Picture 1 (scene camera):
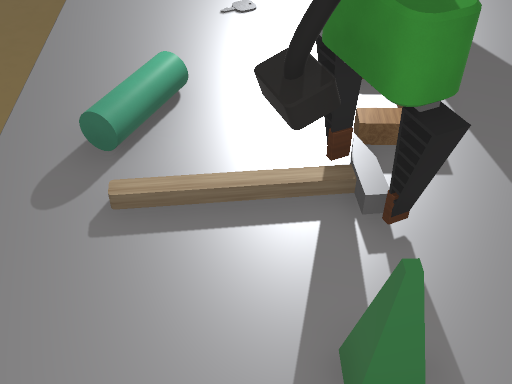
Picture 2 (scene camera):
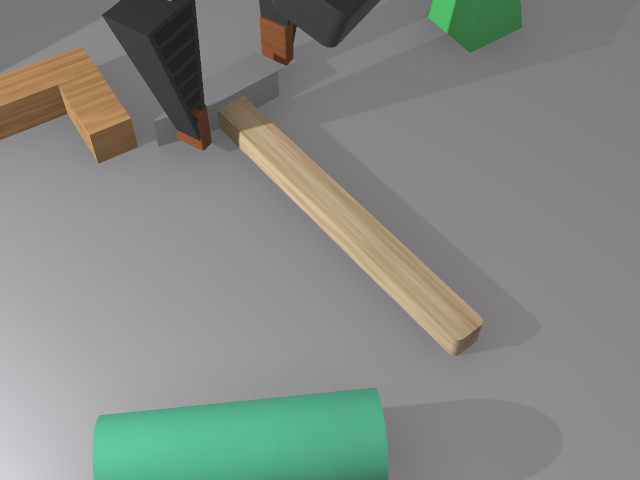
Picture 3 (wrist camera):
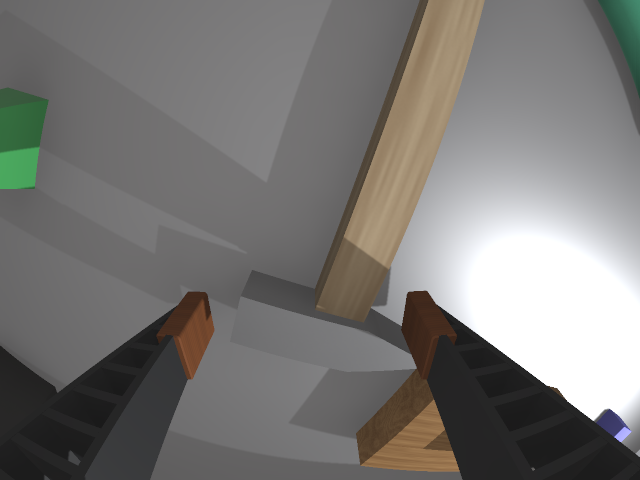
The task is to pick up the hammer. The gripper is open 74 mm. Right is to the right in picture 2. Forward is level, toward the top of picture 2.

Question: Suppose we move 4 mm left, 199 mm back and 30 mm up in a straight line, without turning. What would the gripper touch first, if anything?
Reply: The hammer
